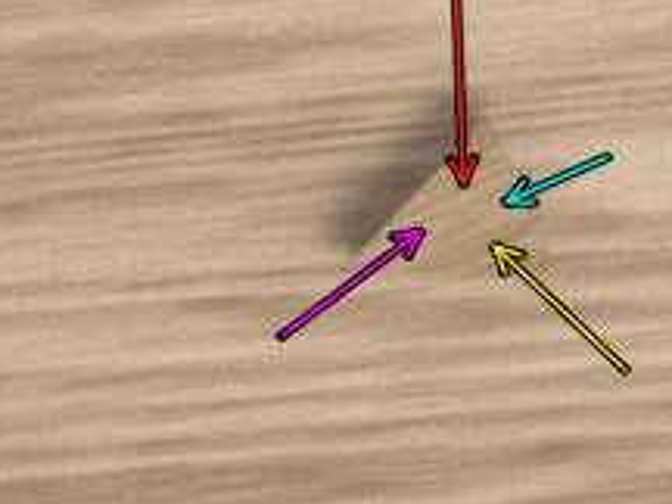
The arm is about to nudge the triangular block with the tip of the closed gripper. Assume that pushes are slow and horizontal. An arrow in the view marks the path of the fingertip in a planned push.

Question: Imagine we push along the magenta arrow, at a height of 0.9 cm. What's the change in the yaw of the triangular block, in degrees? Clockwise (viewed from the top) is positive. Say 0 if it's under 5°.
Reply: 24
